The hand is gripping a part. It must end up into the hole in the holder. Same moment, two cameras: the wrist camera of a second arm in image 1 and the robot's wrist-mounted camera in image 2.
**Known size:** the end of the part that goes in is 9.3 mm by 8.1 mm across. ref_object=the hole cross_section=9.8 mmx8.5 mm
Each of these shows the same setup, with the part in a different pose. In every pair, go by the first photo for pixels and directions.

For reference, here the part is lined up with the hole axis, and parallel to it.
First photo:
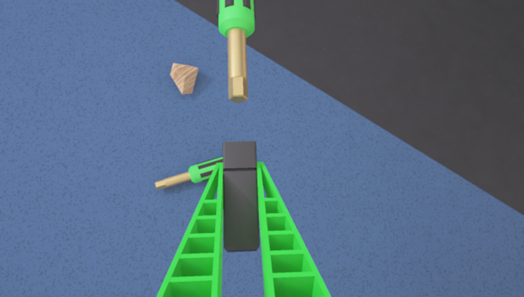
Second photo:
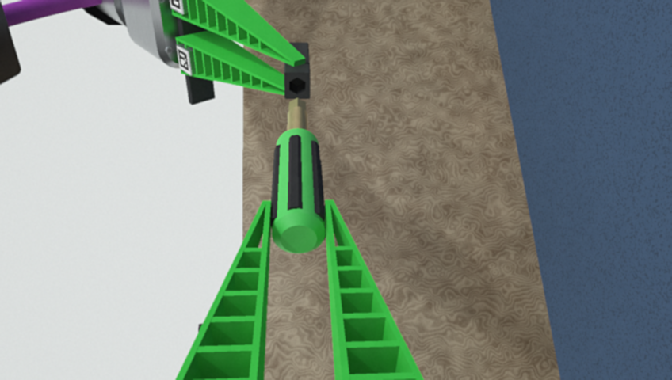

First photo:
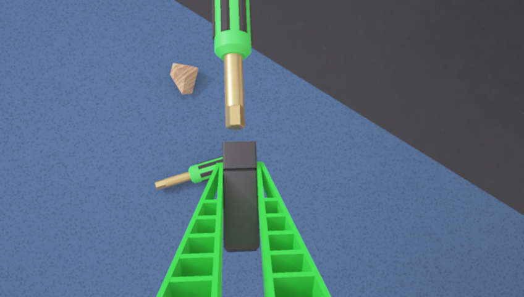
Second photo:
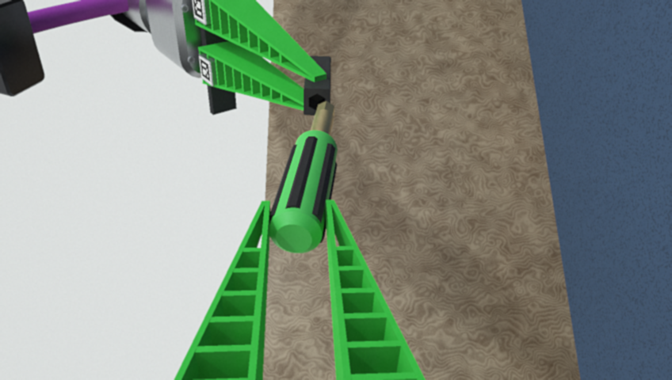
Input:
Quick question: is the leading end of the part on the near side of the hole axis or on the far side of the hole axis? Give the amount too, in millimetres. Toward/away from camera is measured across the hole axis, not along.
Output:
far side, 4.9 mm

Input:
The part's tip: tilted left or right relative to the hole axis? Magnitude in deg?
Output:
right, 1 degree
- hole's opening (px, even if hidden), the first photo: [239, 146]
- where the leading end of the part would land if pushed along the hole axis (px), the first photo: [235, 149]
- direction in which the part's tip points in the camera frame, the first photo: [0.04, 0.98, -0.22]

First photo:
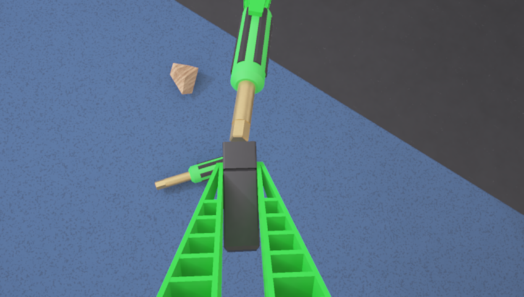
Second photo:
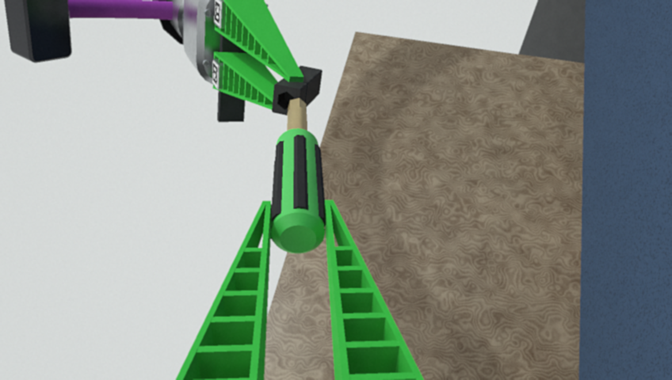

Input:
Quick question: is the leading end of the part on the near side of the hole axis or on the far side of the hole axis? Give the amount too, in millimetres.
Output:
far side, 7.3 mm

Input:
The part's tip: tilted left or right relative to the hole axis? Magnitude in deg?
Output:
left, 8 degrees
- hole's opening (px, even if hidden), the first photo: [239, 146]
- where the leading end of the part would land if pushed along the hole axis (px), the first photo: [238, 151]
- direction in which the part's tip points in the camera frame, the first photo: [-0.08, 0.81, -0.58]

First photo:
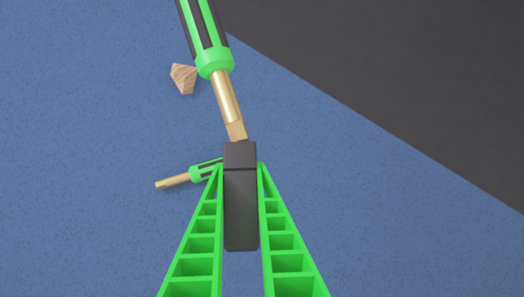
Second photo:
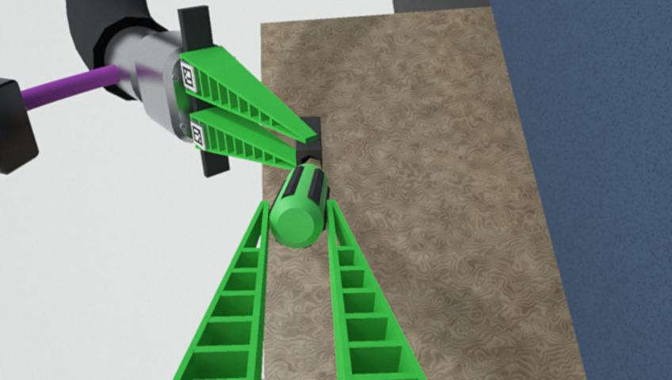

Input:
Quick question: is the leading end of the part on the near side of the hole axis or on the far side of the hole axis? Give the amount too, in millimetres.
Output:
far side, 1.9 mm

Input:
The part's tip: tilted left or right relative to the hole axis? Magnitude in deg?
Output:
right, 16 degrees
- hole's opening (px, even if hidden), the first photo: [239, 146]
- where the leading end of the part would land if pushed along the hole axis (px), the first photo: [241, 147]
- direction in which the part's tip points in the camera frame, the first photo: [0.31, 0.92, -0.23]

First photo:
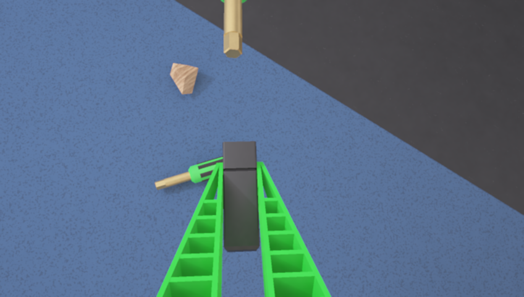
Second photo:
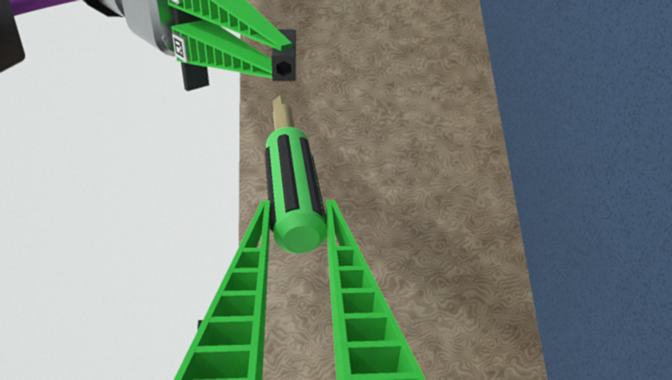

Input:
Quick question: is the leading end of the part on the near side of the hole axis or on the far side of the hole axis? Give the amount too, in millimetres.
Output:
near side, 0.2 mm

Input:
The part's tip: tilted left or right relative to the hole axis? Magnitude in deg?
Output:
left, 1 degree
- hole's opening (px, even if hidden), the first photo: [239, 146]
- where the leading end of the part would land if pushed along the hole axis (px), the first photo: [234, 146]
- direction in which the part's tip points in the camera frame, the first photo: [0.02, 0.92, -0.39]

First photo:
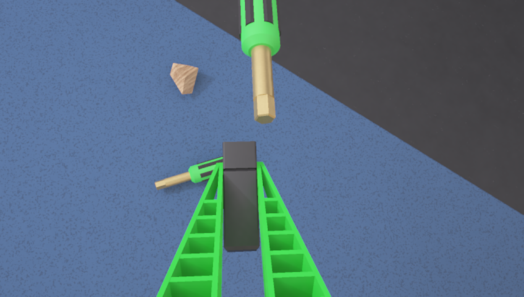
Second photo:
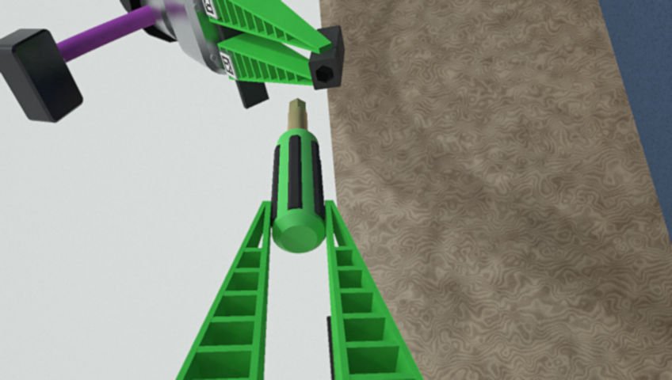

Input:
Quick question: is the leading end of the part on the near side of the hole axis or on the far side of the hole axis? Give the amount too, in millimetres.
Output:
near side, 15.0 mm
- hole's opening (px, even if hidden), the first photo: [239, 146]
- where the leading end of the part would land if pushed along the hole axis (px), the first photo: [265, 134]
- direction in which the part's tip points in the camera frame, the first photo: [0.05, 0.90, -0.42]
